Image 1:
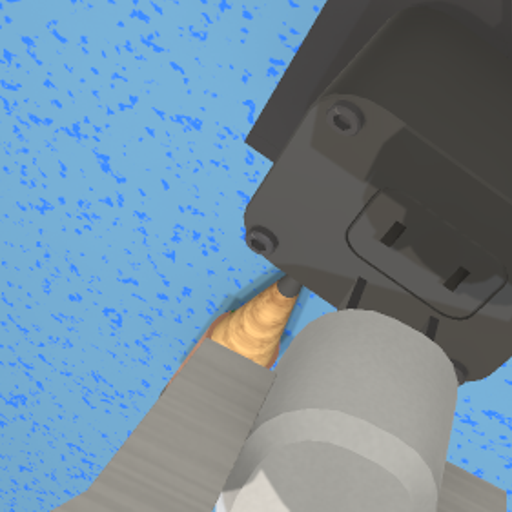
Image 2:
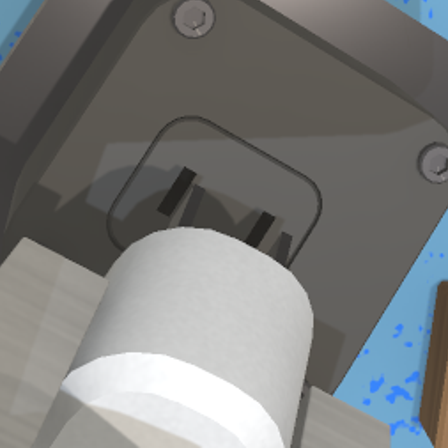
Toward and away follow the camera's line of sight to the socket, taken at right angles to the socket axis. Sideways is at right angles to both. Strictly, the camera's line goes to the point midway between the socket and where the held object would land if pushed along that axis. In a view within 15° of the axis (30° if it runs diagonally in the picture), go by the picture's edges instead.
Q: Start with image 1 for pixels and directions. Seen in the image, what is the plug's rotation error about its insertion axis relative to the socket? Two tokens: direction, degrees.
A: anticlockwise 3

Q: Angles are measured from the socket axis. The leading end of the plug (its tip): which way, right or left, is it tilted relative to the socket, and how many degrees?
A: Left, 8°

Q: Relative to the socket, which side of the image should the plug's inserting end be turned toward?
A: Right

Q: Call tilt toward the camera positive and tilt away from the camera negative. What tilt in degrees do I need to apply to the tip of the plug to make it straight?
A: +22°

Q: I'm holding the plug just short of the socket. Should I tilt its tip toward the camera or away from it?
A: Toward the camera.

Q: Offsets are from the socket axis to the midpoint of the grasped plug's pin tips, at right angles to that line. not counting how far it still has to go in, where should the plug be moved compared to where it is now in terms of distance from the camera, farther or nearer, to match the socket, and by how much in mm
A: nearer, 2 mm

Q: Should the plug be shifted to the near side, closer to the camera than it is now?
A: Yes

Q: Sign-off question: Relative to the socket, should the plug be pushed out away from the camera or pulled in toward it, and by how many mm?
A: In toward the camera, 2 mm
